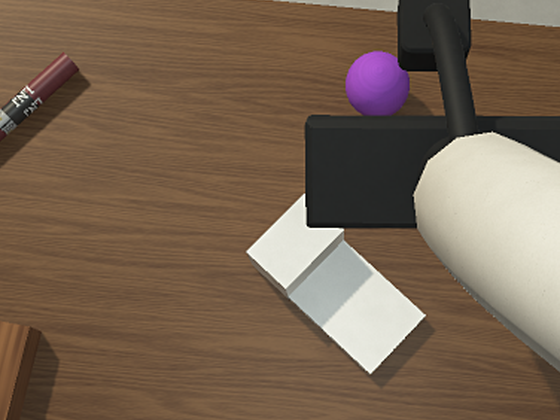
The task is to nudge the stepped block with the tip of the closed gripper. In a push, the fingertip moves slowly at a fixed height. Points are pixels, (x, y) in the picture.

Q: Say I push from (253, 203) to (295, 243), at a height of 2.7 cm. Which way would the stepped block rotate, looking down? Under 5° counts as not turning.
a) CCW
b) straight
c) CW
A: b
